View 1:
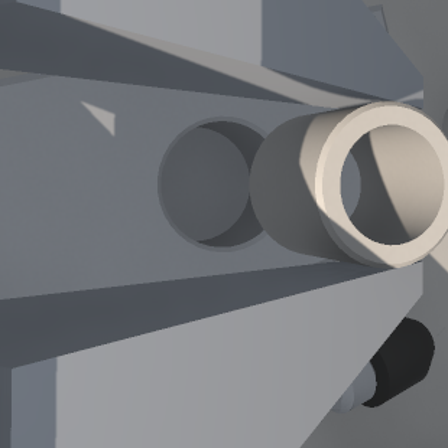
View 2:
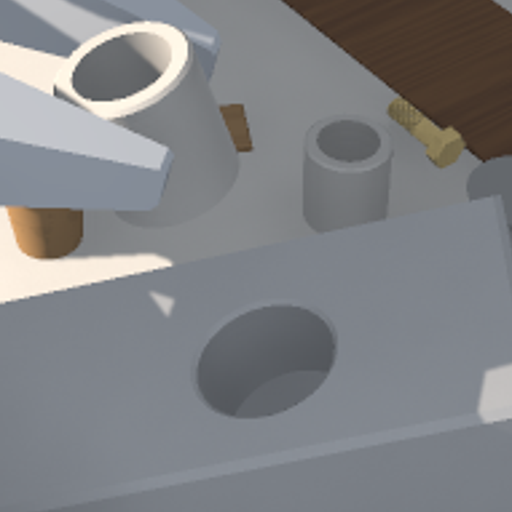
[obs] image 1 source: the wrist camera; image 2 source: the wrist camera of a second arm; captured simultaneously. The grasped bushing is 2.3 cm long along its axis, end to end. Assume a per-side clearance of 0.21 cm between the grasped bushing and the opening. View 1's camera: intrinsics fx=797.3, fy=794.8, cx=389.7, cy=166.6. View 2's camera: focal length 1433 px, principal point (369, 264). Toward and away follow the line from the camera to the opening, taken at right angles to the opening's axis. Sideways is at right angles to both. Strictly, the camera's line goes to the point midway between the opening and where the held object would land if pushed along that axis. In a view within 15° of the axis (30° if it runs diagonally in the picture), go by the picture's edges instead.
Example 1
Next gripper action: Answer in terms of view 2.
It's lined up and straight, so guide it straight in.
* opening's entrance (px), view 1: (226, 184)
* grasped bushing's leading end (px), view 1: (316, 184)
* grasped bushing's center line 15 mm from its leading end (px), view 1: (364, 184)
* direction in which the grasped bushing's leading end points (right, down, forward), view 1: [-0.50, 0.02, 0.86]
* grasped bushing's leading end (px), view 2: (174, 178)
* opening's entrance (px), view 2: (263, 356)
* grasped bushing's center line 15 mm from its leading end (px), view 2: (140, 106)
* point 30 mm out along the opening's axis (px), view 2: (210, 242)
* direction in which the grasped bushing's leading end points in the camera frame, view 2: [0.23, 0.66, 0.71]
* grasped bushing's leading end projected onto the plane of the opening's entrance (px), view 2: (257, 356)
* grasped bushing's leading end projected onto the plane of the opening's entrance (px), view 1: (220, 184)
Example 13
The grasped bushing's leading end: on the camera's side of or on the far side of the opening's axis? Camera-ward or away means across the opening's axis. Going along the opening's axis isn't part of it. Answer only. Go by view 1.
camera's side
